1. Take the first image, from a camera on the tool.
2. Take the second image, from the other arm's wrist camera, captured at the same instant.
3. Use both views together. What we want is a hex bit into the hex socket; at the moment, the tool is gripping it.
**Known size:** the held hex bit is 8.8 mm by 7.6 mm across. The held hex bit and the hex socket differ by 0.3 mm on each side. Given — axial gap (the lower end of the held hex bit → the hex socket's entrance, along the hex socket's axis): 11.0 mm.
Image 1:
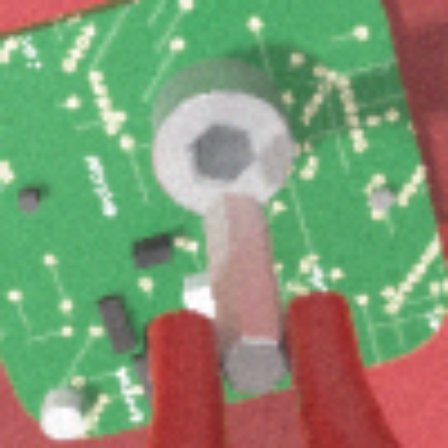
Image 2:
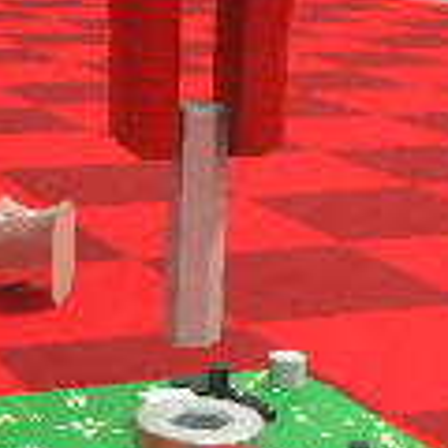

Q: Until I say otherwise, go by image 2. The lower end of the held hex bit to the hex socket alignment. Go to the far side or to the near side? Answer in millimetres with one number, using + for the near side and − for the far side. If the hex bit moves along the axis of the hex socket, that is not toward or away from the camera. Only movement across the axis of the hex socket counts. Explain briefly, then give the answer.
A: Image 2: tip at [190, 340], hex socket at [198, 417]
Image 1: tip at [235, 217], hex socket at [223, 156]
Let g be the gap along the axis, d the offset away from image 2's camera, and s the offset to the right in image 2
s ≈ -1.6 mm
In image 2 it looks 11.4 mm out along the axis: 0.94 g + 0.34 d = 11.4
In image 1 it looks 8.3 mm out along the axis: 0.46 g + 0.85 d - 0.26 s = 8.3
Solving: g = 10.9 mm, d = 3.4 mm
Answer: +3.4

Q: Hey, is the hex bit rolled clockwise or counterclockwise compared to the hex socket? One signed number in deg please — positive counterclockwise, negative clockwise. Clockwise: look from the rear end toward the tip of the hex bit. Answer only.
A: +6

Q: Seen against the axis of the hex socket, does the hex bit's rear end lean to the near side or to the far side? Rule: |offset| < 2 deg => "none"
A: none
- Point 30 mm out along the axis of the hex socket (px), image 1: [237, 267]
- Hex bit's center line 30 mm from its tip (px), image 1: [251, 339]
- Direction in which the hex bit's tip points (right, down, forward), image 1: [-0.12, -0.58, 0.81]
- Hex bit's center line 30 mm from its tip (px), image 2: [198, 145]
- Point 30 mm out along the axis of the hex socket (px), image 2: [206, 223]
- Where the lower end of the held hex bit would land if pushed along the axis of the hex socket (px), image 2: [188, 409]
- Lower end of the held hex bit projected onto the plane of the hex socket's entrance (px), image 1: [230, 179]
